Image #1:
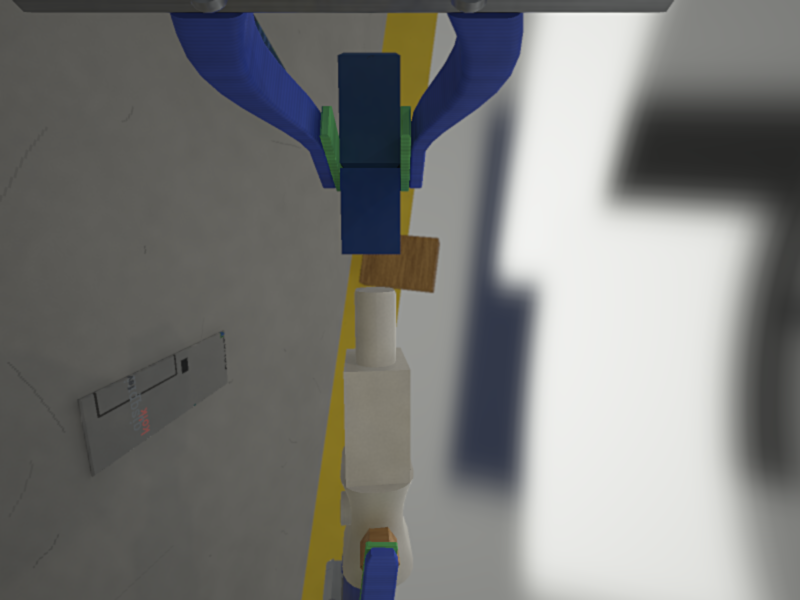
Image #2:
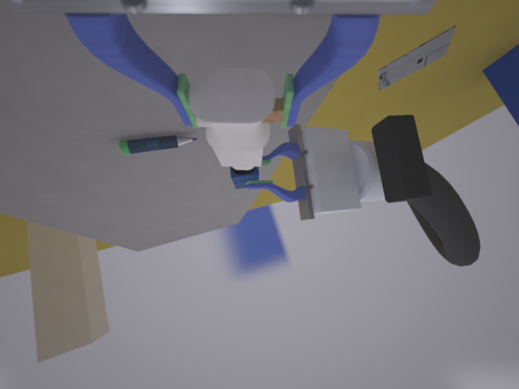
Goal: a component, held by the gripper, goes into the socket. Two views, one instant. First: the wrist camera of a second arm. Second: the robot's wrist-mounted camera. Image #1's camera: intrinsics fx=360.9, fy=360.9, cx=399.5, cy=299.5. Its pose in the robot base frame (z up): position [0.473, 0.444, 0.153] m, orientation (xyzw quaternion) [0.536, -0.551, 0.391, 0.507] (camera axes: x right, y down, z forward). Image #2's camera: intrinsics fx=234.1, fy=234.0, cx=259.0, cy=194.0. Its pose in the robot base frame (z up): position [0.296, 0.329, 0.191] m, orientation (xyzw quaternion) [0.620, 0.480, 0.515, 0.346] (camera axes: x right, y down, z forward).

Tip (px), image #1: (374, 289)
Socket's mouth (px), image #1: (373, 254)
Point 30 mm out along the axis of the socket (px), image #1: (374, 349)
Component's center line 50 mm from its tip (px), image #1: (376, 441)
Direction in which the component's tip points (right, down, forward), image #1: [0.00, -0.99, -0.12]
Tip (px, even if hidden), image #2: (243, 162)
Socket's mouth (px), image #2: (243, 166)
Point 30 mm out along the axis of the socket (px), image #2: (241, 153)
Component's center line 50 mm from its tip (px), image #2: (238, 135)
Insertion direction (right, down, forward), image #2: [-0.02, 0.16, 0.99]
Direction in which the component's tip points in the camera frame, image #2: [-0.02, 0.16, 0.99]
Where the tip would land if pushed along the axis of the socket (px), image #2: (244, 166)
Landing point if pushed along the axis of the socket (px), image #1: (374, 254)

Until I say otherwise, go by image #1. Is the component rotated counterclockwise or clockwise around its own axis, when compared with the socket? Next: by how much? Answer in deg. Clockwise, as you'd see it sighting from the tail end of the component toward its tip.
Clockwise, 7°

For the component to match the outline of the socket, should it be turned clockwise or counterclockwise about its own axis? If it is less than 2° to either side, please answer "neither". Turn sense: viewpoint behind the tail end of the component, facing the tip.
Counterclockwise
